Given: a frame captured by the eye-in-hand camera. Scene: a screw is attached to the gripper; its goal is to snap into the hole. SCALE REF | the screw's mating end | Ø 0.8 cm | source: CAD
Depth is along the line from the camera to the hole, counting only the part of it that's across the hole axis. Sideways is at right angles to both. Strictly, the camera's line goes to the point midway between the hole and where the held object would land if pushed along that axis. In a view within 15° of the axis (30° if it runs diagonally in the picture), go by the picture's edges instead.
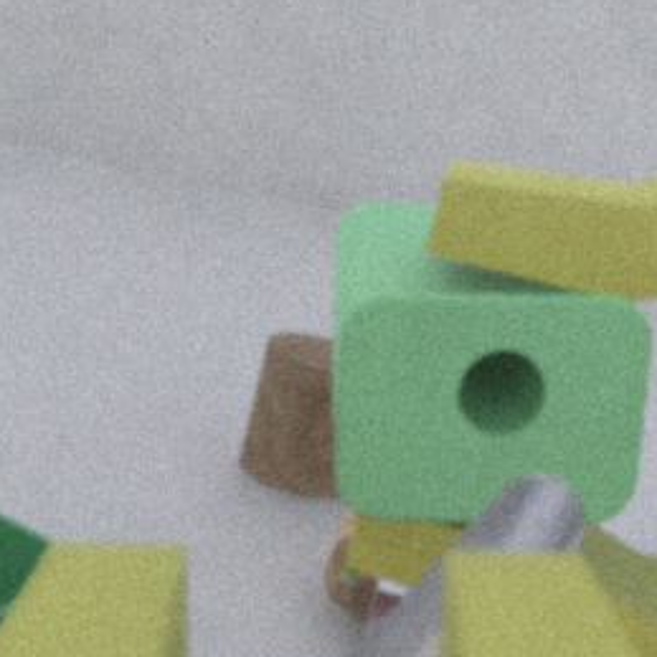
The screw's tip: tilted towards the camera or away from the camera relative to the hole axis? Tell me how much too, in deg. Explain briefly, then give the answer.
Tip at (540, 517)
20 mm back along its center line: (474, 599)
If it were straight, that would be at (579, 607)
The difference has a component of 42.2 px towards the camera
At about 12.95 px/mm, that's 42.2 / 12.95 = 3.3 mm
Its back end leans asin(3.3 / 20) = 9° that way, so its tip points away from the camera
Answer: Away, 9°
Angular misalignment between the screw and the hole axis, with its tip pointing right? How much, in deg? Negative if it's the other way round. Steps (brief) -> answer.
Tip at (540, 517)
20 mm back along its center line: (474, 599)
If it were straight, that would be at (579, 607)
The difference has a component of 91.7 px left
At about 14.24 px/mm, that's 91.7 / 14.24 = 6.4 mm
Its back end leans asin(6.4 / 20) = 19° that way, so its tip points right
Answer: 19
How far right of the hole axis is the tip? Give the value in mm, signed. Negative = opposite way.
-1.5
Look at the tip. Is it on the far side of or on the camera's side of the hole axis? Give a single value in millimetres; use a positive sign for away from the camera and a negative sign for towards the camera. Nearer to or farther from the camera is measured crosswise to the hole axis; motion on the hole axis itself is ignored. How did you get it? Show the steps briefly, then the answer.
Tip at (540, 517), hole at (501, 393)
Gap along the axis ≈ 30.7 mm
Pushed straight in, it lands at (499, 422)
Its miss has a component of 25.3 px away from the camera
Scale that way ≈ 9.33 px/mm
Offset = 25.3 / 9.33 = 2.7 mm
Answer: 2.7
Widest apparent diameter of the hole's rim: 89 px
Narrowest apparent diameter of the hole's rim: 84 px
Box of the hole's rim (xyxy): [458, 350, 546, 435]
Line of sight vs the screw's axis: 22°
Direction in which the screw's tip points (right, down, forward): [0.39, -0.35, 0.85]
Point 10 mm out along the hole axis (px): (513, 418)
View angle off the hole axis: 15°
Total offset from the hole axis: 3.1 mm
